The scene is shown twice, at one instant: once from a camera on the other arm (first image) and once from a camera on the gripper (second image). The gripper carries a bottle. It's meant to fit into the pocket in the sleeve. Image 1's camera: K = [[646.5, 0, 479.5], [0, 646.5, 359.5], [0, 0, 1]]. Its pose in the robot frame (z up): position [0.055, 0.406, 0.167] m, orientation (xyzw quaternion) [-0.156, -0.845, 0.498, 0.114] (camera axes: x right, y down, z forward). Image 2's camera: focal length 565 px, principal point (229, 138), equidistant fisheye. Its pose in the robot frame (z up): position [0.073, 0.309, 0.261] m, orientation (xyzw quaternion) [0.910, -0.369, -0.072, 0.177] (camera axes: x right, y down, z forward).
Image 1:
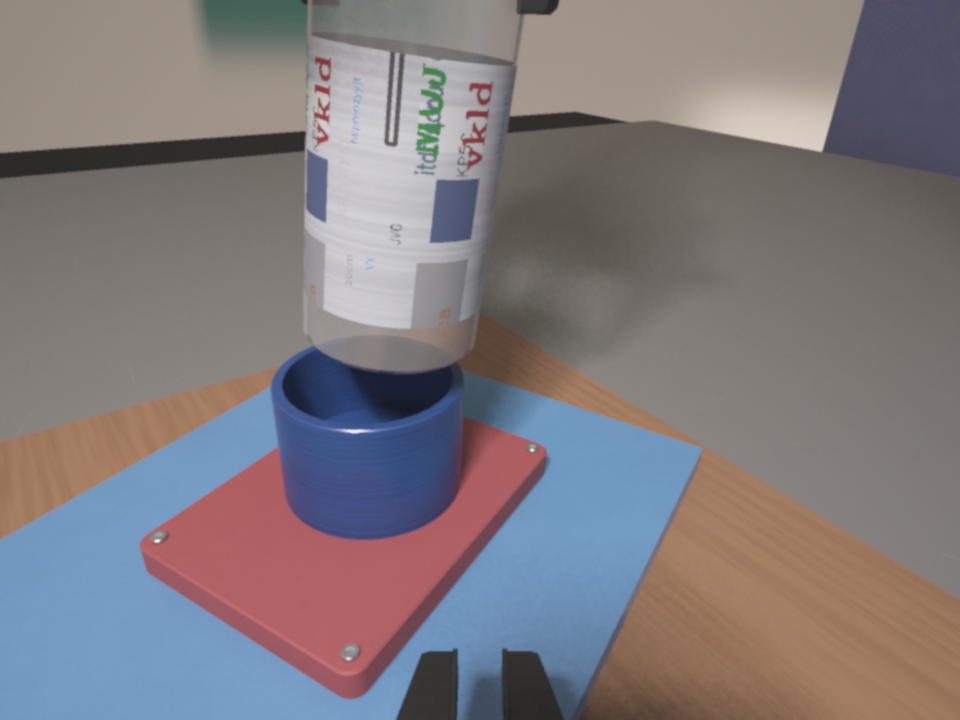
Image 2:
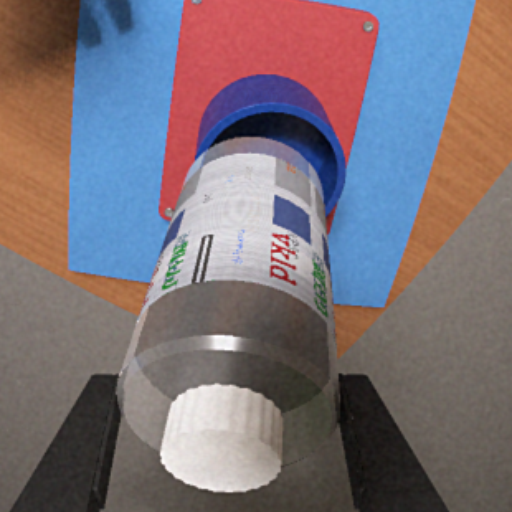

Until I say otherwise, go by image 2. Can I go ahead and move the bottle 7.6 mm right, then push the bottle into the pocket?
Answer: No. Tilt the bottle's tail end 6° right, pivoting on its leading end. Then make that move, and guide it straight in.
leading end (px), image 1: (390, 334)
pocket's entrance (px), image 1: (369, 376)
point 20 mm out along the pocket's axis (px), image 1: (366, 319)
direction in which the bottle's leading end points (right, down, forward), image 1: [-0.14, 0.87, 0.47]
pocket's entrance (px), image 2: (270, 176)
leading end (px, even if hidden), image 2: (252, 198)
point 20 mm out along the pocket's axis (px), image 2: (274, 200)
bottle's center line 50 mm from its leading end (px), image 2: (242, 285)
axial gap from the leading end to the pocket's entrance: 16.1 mm
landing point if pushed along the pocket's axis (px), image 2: (251, 179)
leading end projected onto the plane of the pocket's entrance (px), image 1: (391, 380)
